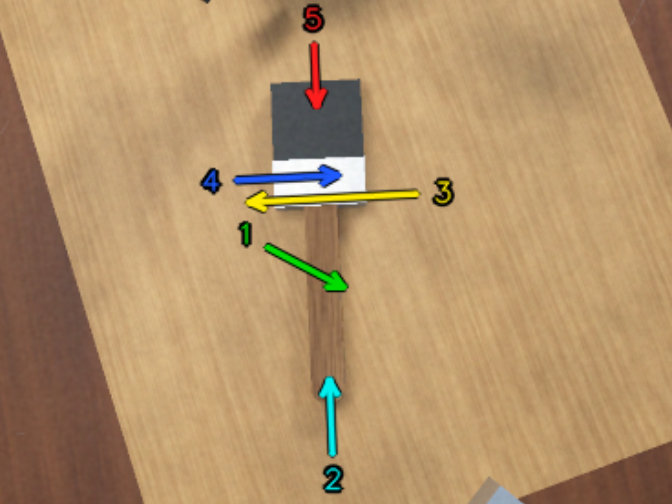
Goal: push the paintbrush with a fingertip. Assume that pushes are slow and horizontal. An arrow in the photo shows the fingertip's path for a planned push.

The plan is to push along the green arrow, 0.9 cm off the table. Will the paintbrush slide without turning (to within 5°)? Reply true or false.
false
